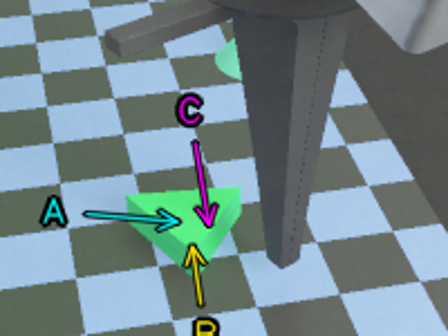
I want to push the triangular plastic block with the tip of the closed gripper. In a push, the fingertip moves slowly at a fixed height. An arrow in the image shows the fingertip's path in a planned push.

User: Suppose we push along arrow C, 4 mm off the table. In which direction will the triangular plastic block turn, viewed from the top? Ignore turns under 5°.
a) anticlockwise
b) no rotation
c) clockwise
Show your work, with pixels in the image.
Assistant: The push goes from (195, 142) to (209, 224).
In the image, it goes mostly down.
The center of mass is at (187, 223). Projected to the push's height, it's at (188, 229).
The push's line passes right of the center of mass.
Pushing down, right of the center of mass, turns it clockwise.
Answer: c
